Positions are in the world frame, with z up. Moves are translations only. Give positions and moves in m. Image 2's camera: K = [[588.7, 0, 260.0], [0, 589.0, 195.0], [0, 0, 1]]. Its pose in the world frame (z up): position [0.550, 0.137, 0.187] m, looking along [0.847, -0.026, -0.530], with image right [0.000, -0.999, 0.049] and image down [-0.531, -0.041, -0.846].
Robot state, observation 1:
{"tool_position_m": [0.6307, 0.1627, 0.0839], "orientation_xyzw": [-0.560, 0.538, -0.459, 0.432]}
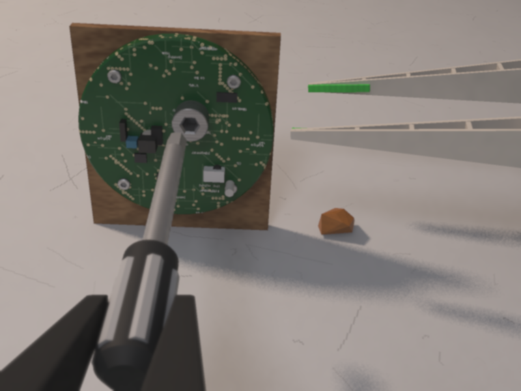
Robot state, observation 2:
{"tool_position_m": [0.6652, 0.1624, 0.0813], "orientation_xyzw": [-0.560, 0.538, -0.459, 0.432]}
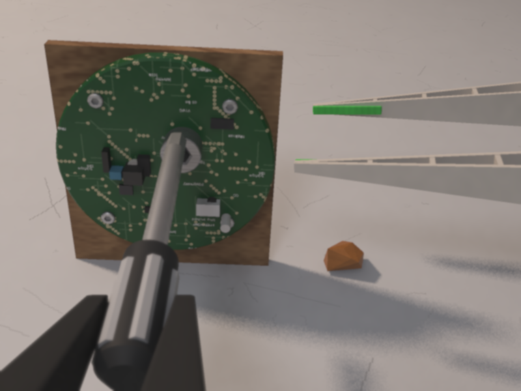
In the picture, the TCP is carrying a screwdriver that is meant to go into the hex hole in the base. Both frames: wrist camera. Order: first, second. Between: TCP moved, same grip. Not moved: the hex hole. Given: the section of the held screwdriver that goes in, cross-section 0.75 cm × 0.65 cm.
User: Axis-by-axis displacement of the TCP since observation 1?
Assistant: [0.0345, -0.0003, -0.0026]

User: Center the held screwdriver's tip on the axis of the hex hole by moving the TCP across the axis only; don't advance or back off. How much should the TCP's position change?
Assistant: [0.0000, 0.0000, -0.0118]

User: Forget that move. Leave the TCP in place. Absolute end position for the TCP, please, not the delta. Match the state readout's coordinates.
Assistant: [0.6652, 0.1624, 0.0813]

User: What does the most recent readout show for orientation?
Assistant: [-0.560, 0.538, -0.459, 0.432]
